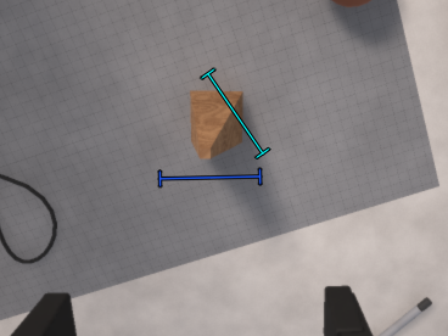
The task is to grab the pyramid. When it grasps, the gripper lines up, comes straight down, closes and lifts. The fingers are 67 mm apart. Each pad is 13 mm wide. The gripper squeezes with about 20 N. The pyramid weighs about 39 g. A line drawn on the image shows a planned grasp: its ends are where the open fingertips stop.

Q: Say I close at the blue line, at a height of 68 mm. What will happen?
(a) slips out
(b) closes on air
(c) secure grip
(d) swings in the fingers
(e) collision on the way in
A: b
